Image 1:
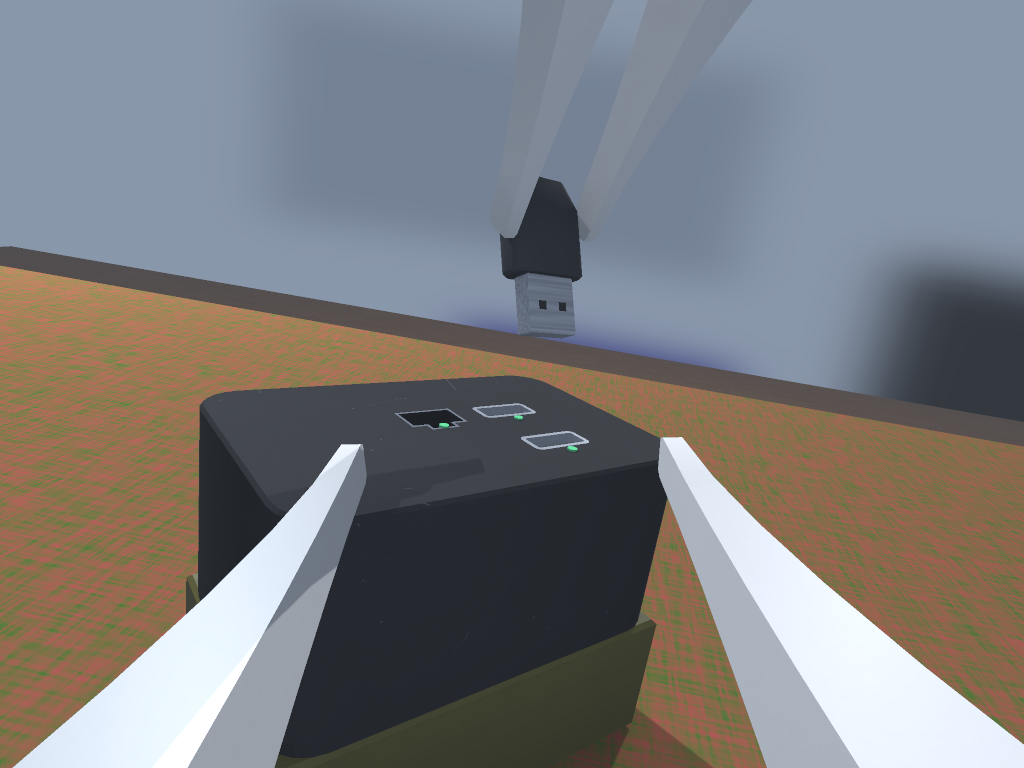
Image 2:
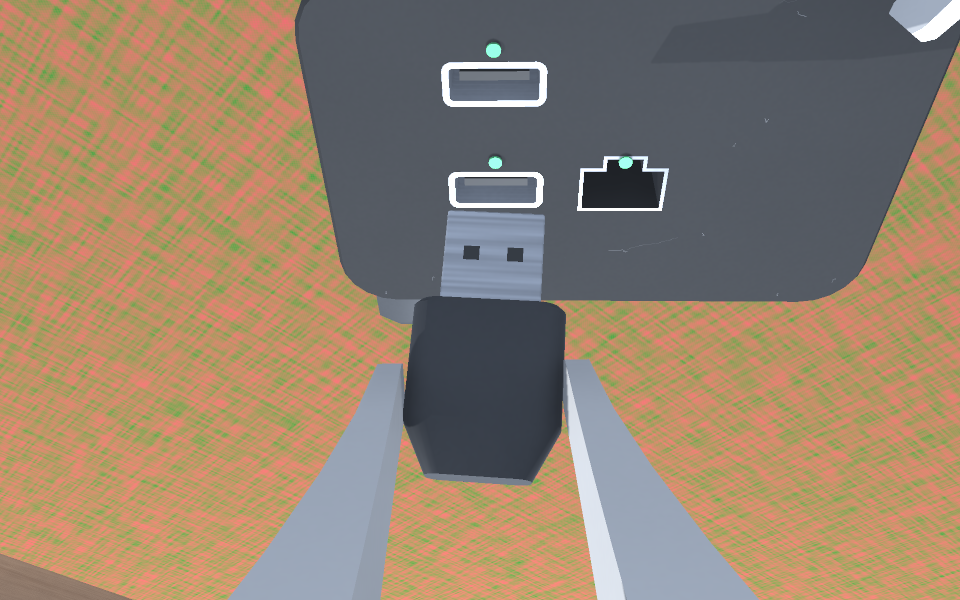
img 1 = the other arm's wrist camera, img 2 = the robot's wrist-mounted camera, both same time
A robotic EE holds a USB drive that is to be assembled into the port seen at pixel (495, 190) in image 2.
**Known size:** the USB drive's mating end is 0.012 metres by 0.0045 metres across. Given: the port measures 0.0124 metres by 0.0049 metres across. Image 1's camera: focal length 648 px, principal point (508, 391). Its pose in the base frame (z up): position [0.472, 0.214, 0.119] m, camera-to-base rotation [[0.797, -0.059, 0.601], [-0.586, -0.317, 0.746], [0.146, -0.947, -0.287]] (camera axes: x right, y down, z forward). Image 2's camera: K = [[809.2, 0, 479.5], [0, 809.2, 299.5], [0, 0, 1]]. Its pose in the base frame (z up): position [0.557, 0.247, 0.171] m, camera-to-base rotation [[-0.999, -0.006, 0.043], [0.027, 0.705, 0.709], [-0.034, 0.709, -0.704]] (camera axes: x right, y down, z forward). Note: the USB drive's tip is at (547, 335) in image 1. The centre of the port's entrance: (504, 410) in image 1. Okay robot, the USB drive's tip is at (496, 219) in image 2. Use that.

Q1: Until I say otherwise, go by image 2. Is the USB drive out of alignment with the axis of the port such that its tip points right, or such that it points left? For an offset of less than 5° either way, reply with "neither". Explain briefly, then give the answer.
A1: Tip at (496, 219)
30 mm back along its center line: (479, 459)
If it were straight, that would be at (491, 412)
The difference has a component of 10.8 px left
At about 9.43 px/mm, that's 10.8 / 9.43 = 1.1 mm
Its rear end leans asin(1.1 / 30) = 2° that way, so its tip points right
Answer: neither

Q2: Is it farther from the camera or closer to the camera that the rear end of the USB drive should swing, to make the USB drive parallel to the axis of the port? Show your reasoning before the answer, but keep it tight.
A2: If it were straight, the USB drive would be seen about 40° from end-on
It's seen about 64° from end-on
Its rear end leans 64 - 40 = 24° farther from the camera, so its tip points closer to the camera
Answer: Closer

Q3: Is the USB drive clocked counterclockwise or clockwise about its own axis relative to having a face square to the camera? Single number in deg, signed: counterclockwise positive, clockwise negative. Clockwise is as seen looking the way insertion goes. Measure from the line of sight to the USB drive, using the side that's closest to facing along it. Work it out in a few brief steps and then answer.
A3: Across its tip, its midline runs from (449, 217) to (544, 221)
Square to the camera, that would run from (449, 215) to (544, 222)
So it's rolled about 4° counterclockwise
Answer: 4

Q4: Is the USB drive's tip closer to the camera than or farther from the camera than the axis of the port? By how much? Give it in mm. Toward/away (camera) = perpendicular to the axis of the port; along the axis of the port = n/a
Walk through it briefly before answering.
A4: Image 2: tip at (496, 219), port at (495, 190)
Image 1: tip at (547, 335), port at (504, 410)
Let g be the gap along the axis, d the offset away from image 2's camera, and s the offset to the right in image 2
s ≈ 0.3 mm
In image 2 it looks 3.6 mm out along the axis: 0.61 g + 0.79 d = 3.6
In image 1 it looks 16.5 mm out along the axis: 0.95 g + 0.25 d - 0.19 s = 16.5
Solving: g = 20.4 mm, d = -11.2 mm
Answer: Closer, 11.2 mm
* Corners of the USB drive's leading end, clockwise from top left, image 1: (517, 335), (531, 332), (576, 335), (562, 338)
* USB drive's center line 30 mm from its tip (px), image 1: (537, 193)
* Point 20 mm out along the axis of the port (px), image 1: (517, 324)
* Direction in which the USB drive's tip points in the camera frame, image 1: [0.07, 0.99, -0.08]
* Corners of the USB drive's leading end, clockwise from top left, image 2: (447, 209), (545, 213), (544, 229), (451, 225)
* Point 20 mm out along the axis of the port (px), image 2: (492, 280)
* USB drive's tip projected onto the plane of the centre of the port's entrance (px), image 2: (499, 128)
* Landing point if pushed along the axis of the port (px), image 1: (531, 428)

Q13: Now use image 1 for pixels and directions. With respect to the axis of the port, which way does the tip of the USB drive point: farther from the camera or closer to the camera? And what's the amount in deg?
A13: Closer, 21°

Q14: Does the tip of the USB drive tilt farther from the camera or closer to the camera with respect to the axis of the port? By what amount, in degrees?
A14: Closer, 21°
